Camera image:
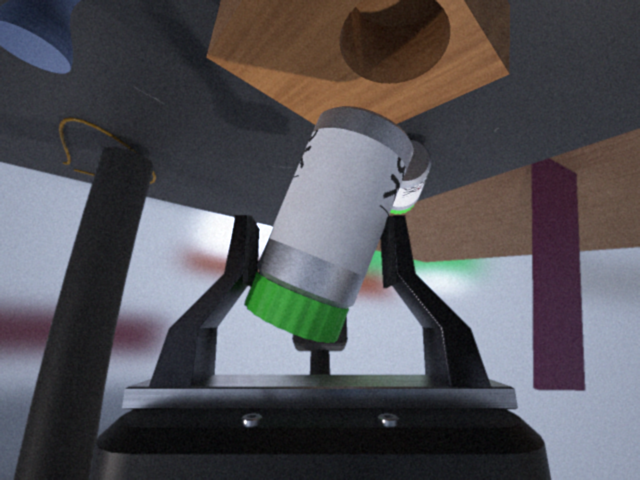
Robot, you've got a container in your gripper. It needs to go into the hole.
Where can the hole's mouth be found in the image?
(392,44)
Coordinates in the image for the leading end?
(366,134)
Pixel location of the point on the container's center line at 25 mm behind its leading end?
(342,193)
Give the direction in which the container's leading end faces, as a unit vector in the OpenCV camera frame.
[0.38, -0.92, 0.07]
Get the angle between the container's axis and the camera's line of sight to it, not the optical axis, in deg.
64.4 deg
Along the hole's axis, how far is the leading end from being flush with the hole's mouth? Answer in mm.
33 mm
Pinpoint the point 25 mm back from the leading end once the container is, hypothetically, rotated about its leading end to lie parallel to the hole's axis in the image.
(359,194)
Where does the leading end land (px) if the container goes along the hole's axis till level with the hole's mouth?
(374,62)
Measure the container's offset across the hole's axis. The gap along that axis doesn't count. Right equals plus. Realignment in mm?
6 mm
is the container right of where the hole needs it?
no
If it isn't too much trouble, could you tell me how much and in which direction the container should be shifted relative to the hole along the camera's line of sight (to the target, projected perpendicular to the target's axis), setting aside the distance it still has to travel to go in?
9 mm toward the camera
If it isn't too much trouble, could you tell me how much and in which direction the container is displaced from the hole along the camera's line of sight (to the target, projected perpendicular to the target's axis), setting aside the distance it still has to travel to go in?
9 mm away from the camera
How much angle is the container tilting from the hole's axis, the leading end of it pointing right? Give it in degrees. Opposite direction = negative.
14.9
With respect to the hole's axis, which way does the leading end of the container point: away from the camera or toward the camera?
Toward
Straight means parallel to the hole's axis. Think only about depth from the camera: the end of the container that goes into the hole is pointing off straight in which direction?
Toward the camera
